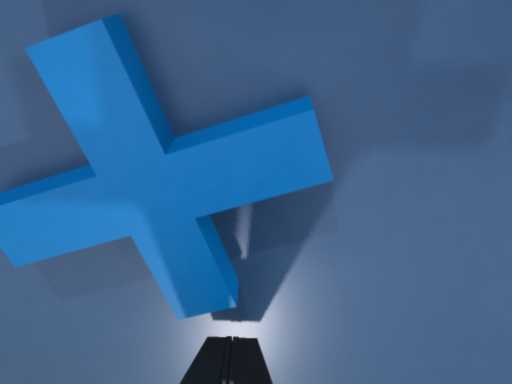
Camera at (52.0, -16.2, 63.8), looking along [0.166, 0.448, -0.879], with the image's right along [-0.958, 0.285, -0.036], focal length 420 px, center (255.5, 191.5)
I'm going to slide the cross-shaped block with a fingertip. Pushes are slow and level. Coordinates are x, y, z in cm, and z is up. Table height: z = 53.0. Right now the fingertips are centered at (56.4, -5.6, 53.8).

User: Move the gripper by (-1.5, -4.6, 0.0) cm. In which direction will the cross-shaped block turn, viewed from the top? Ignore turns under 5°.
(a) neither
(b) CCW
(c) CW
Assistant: b
